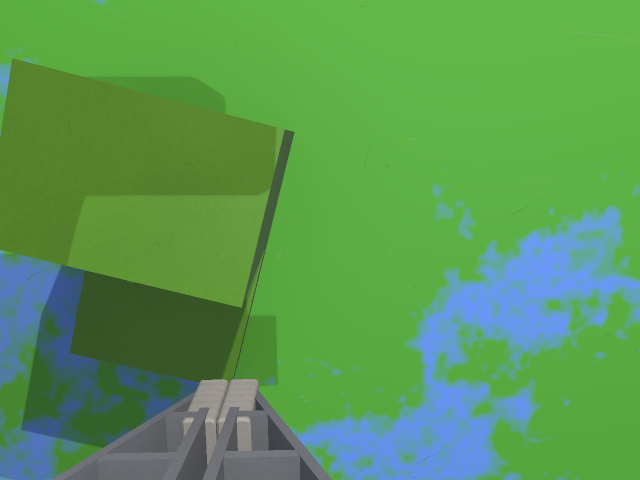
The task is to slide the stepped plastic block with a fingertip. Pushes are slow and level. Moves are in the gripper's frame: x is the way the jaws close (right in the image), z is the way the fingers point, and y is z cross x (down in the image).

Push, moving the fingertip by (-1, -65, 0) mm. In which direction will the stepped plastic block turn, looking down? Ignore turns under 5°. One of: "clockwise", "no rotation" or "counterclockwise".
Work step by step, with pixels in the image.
The push goes from (230, 413) to (216, 137).
In the image, it goes mostly up.
The center of mass is at (174, 202). Projected to the push's height, it's at (148, 215).
The push's line passes right of the center of mass.
Pushing up, right of the center of mass, turns it counterclockwise.
Answer: counterclockwise

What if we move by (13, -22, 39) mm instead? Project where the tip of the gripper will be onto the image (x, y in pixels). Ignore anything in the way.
(288, 280)
